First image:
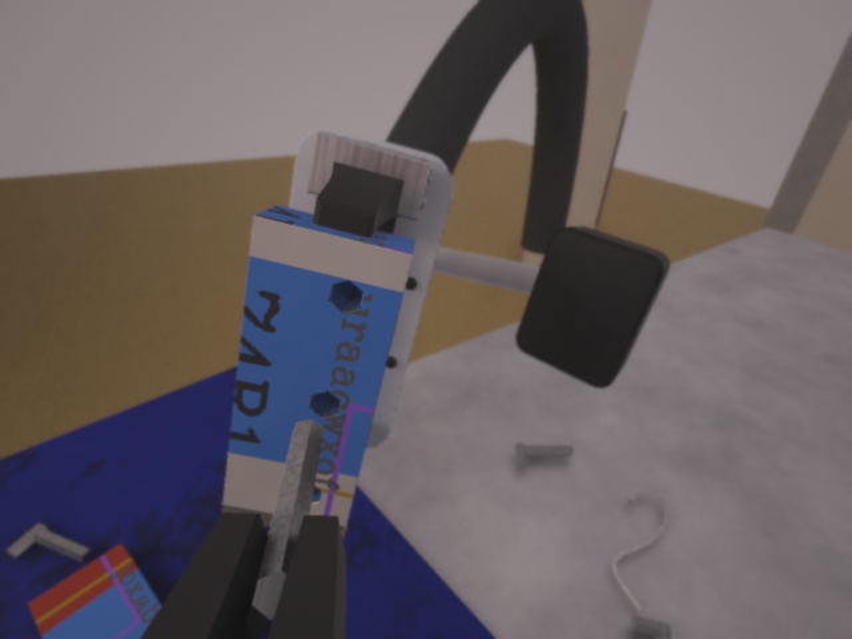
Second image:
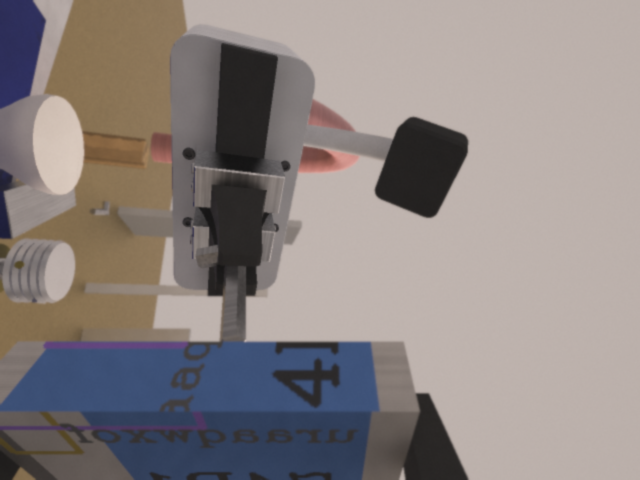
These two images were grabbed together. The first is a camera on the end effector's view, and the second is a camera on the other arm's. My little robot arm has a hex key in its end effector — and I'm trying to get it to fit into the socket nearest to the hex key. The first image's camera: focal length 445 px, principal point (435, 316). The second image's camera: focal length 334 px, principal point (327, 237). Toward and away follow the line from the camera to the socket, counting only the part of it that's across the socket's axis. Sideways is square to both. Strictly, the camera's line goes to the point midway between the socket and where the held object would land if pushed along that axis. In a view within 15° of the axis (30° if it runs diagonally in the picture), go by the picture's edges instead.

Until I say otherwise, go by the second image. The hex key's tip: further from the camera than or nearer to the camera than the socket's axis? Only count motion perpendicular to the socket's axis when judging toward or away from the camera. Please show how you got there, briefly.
The second image: leading end at (232, 344), socket at (223, 373)
The first image: leading end at (308, 429), socket at (325, 405)
Let g be the gap along the axis, d the offset away from the second image's camera, and s the offset to the right in the second image
s ≈ 0.2 mm
In the second image it looks 7.7 mm out along the axis: 0.85 g - 0.53 d = 7.7
In the first image it looks -1.5 mm across the axis (right is positive): -0.89 d - 0.46 s = -1.5
Solving: g = 10.0 mm, d = 1.6 mm
=> further
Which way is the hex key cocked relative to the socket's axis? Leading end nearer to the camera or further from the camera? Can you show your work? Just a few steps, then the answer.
Leading end at (232, 344)
20 mm back along its center line: (234, 288)
If it were straight, that would be at (246, 292)
The difference has a component of 2.1 px nearer to the camera
At about 2.23 px/mm, that's 2.1 / 2.23 = 0.9 mm
Its tail end leans asin(0.9 / 20) = 3° that way, so its leading end points further from the camera
=> further
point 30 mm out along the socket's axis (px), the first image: (290, 493)
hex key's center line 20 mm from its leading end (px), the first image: (292, 507)
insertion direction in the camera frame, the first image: [-0.02, -0.38, 0.93]
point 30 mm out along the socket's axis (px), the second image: (247, 289)
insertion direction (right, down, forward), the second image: [0.00, 0.57, -0.82]
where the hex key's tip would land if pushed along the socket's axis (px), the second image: (223, 377)
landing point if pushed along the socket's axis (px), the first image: (318, 404)
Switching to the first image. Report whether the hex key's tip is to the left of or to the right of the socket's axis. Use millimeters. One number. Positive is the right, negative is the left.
-1.5
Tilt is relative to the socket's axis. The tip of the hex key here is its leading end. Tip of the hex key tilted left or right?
Left
